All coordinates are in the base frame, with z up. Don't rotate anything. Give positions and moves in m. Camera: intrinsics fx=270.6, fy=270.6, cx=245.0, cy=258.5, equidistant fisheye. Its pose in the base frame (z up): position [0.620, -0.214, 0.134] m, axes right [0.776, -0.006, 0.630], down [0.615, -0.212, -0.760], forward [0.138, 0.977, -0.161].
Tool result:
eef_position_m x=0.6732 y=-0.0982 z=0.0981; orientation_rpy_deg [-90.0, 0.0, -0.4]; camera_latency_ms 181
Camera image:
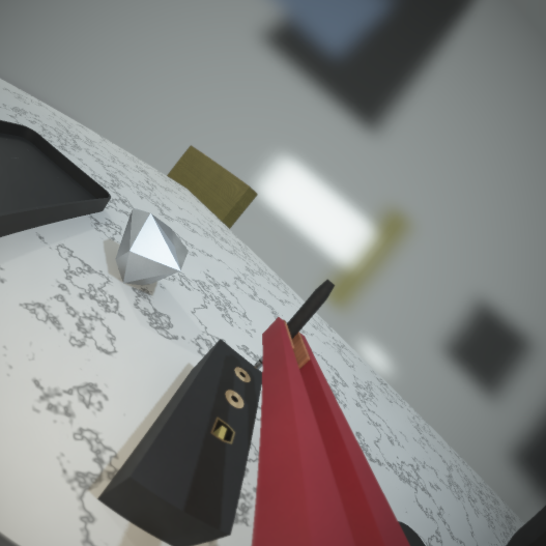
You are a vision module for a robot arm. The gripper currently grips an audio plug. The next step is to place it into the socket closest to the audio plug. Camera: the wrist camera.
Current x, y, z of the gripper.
x=0.6732 y=-0.0982 z=0.0981
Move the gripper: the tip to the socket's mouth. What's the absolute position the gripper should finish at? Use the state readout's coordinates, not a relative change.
x=0.6716 y=-0.0964 z=0.0894
